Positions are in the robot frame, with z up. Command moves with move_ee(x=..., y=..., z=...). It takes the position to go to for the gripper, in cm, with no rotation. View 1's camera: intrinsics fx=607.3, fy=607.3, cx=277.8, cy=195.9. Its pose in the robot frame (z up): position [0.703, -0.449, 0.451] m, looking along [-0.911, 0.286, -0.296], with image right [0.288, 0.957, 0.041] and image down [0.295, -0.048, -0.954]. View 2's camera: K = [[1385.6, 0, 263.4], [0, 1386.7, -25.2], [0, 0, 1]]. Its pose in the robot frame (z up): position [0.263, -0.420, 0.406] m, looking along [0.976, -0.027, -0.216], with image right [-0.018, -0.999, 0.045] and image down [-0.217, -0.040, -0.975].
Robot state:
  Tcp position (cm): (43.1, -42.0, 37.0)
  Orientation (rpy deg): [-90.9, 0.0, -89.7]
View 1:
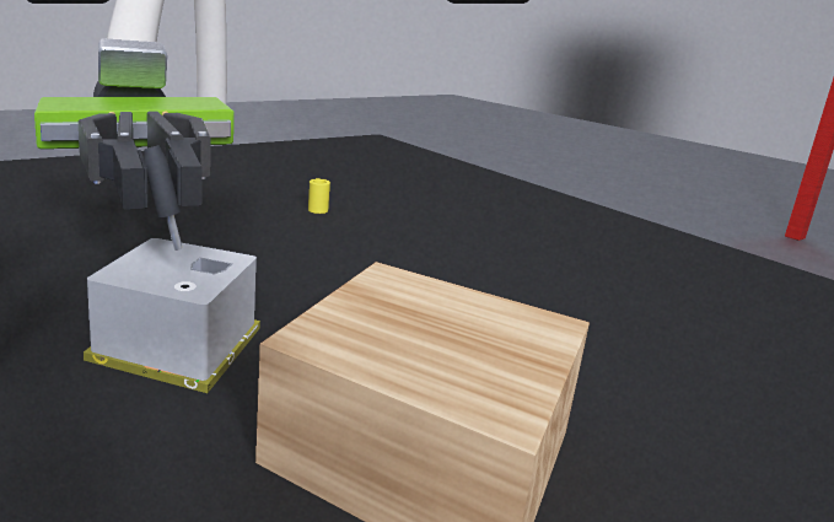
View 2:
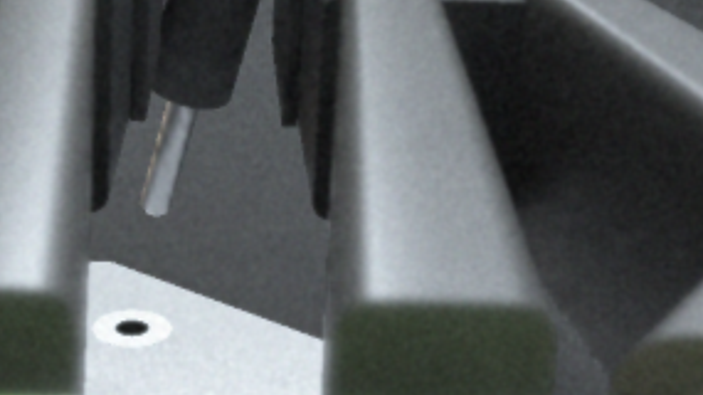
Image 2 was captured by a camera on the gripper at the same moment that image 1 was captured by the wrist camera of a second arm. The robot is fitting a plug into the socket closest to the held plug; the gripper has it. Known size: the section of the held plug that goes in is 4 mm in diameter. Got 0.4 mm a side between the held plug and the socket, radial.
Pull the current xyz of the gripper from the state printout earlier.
(43.1, -42.0, 37.0)
